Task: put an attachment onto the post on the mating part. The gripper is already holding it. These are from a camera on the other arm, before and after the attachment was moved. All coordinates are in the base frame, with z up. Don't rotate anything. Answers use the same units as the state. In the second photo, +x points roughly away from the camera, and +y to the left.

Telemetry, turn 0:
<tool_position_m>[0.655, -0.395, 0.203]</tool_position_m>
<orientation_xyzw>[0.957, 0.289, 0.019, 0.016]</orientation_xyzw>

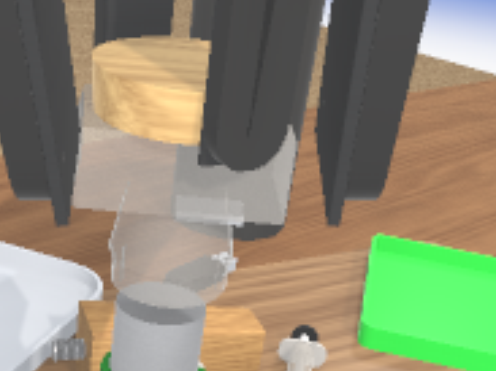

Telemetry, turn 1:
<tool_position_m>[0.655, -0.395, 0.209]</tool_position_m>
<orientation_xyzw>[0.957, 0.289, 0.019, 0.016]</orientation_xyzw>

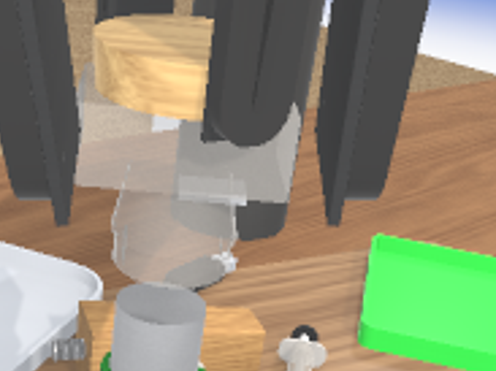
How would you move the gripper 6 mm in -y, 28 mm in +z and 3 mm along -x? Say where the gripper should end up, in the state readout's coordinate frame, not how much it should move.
[0.652, -0.401, 0.237]

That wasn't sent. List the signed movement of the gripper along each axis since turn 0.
[0.000, 0.000, 0.006]
